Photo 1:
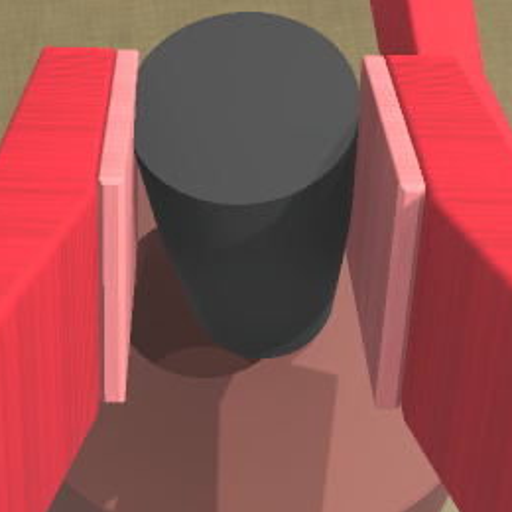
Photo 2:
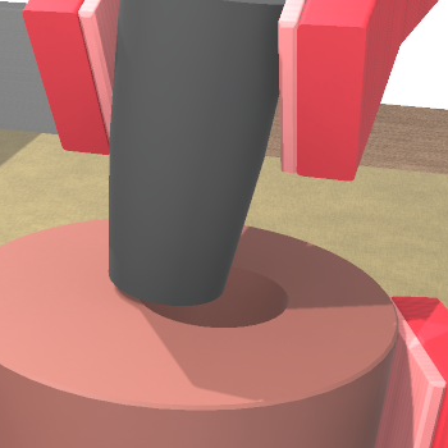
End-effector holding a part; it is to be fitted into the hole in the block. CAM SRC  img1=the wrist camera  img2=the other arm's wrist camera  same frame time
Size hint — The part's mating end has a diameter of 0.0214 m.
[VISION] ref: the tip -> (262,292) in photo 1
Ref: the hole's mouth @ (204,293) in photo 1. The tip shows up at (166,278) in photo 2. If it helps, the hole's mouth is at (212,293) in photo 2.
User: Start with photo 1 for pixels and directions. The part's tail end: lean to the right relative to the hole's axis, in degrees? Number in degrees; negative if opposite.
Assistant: -5
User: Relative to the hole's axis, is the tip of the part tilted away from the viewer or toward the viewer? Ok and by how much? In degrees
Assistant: 0°
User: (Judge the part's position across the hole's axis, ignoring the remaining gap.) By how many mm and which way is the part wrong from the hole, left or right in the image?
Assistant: 7.2 mm right
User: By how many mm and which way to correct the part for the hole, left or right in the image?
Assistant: 7.2 mm left
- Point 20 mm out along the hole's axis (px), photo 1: (204,211)
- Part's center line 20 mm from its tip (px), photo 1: (253,210)
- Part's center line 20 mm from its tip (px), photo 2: (186,148)
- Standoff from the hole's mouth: 0.9 mm
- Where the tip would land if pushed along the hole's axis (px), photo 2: (166,284)
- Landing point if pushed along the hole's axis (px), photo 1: (262,295)
